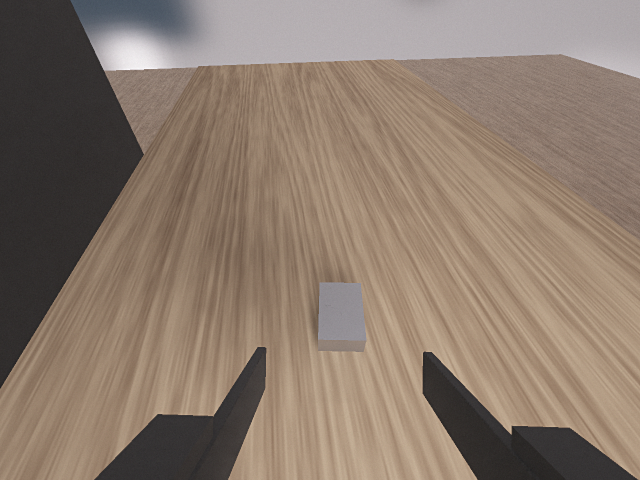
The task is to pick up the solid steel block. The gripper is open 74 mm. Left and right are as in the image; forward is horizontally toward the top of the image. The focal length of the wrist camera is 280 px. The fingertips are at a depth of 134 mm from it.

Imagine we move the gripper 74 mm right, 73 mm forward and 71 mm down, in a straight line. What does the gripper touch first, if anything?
The solid steel block

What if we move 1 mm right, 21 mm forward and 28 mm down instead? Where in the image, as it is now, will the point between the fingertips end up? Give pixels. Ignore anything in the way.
(340, 350)

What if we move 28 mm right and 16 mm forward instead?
(396, 337)

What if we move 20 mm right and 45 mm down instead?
(373, 398)
